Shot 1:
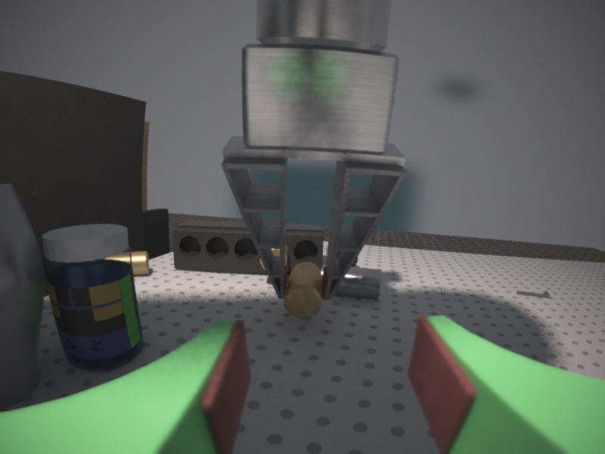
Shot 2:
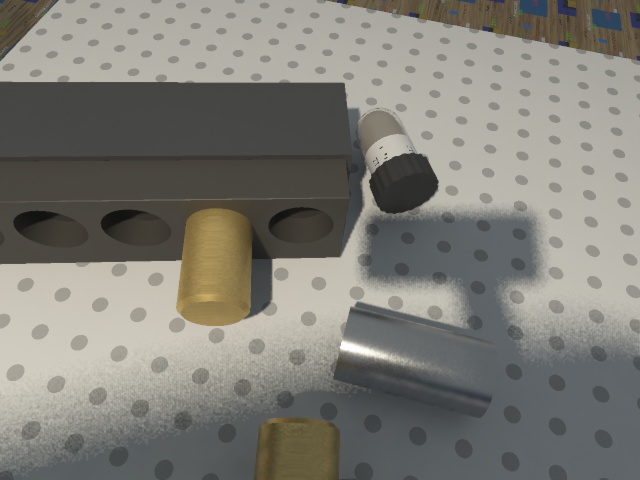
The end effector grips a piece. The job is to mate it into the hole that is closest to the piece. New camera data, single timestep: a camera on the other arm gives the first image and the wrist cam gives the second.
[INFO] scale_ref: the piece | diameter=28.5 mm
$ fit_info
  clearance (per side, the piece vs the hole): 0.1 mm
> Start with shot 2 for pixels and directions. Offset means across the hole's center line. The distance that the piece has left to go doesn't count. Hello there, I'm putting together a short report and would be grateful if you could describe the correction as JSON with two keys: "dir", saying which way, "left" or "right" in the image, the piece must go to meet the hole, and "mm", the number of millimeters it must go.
{"dir": "right", "mm": 2.6}

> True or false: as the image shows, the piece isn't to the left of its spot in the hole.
False

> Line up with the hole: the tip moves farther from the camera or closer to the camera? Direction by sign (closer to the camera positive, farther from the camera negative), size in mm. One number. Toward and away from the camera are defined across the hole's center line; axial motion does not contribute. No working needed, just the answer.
1.7

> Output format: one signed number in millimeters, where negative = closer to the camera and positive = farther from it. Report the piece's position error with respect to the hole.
1.7

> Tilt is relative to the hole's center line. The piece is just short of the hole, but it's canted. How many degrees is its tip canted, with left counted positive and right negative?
-5.3°

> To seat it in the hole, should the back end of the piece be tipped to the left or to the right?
right
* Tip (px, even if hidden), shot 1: [306, 276]
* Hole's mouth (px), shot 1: [305, 252]
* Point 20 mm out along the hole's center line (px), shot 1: [306, 256]
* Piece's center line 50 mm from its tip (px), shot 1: [302, 300]
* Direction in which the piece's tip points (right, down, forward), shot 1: [0.07, -0.20, 0.98]
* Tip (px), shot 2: [299, 423]
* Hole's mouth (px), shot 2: [300, 226]
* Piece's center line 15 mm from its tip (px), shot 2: [297, 470]
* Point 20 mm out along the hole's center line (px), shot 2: [302, 266]
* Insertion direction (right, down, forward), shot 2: [-0.05, -0.85, 0.53]
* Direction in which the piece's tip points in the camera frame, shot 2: [0.04, -0.87, 0.49]
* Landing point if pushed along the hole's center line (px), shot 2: [295, 228]
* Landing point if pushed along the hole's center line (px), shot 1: [303, 253]

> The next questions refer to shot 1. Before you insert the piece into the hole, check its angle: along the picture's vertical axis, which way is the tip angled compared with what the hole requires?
Up

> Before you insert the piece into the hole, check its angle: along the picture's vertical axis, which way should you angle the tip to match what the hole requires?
Down
